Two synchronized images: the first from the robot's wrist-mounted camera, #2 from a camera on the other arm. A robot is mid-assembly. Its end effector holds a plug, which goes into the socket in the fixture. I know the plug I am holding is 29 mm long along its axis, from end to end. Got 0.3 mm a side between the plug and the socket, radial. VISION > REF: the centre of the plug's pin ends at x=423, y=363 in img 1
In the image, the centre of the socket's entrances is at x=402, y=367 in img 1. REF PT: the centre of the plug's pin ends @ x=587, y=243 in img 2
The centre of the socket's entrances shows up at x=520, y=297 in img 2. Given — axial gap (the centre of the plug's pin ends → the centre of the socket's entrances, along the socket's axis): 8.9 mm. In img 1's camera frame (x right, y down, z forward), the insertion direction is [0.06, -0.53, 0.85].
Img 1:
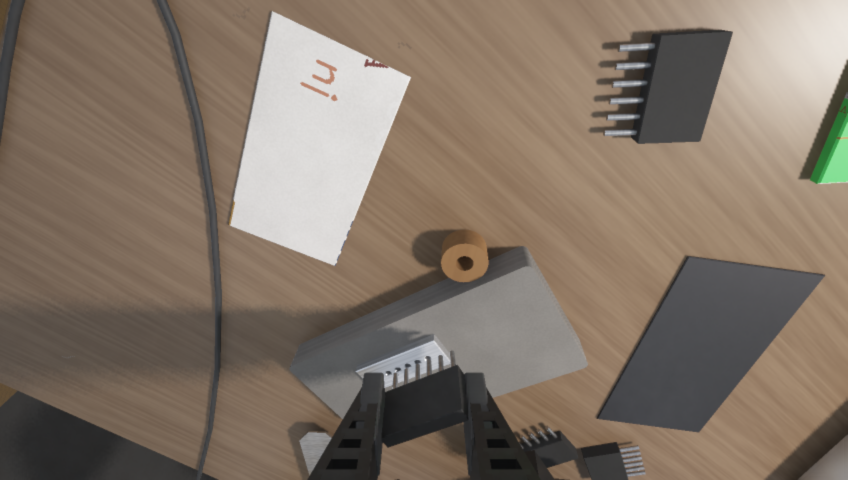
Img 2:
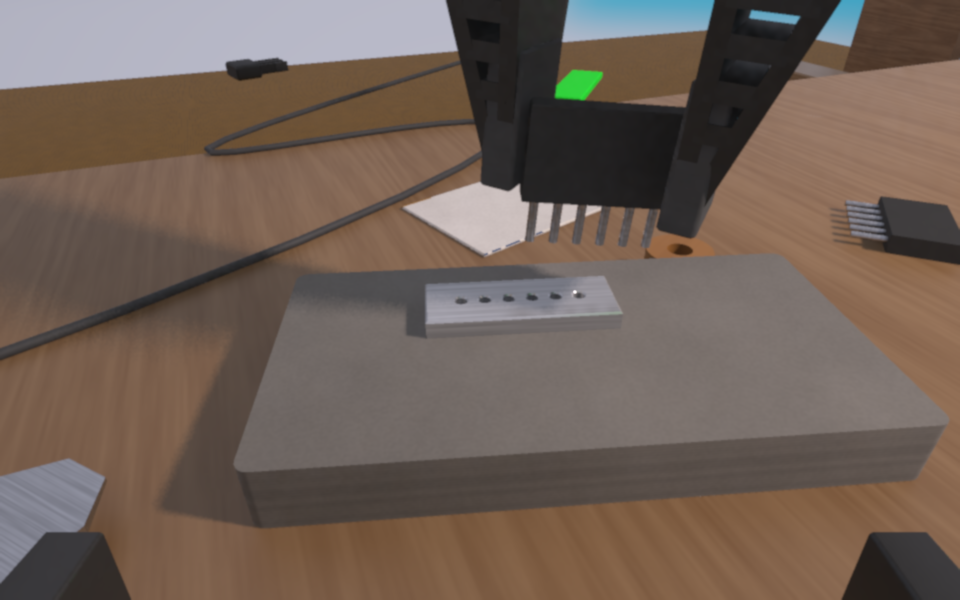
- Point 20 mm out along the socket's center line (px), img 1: x=397, y=408
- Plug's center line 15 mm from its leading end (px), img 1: x=423, y=394
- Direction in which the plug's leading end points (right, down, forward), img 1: [0.00, -0.49, 0.87]
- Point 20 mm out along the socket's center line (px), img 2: x=523, y=211
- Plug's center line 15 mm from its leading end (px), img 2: x=599, y=177
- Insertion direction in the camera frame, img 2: [0.00, 0.84, 0.54]
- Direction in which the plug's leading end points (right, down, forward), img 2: [-0.07, 0.84, 0.54]
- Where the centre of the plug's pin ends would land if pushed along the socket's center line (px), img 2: x=584, y=278
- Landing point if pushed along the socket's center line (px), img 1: x=424, y=346
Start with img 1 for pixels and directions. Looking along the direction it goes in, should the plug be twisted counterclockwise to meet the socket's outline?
Yes.
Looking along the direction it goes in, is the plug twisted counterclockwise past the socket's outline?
No.
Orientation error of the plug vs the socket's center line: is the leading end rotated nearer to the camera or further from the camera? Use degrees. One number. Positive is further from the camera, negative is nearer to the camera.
2
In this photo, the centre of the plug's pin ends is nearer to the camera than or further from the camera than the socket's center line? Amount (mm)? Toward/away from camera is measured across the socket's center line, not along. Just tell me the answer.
Nearer, 14.5 mm
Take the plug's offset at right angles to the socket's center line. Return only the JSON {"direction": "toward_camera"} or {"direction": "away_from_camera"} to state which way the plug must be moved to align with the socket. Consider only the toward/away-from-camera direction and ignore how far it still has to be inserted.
{"direction": "away_from_camera"}
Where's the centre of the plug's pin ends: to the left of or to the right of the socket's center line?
Right
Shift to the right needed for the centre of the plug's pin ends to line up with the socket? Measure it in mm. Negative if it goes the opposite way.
-8.3
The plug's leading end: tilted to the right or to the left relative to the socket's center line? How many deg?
Left, 3°
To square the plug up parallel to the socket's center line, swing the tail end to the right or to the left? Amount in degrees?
Left, 3°
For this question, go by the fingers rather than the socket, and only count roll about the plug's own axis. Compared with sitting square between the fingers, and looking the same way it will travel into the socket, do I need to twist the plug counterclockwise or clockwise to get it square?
clockwise
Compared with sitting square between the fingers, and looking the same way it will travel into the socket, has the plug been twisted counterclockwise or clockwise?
counterclockwise
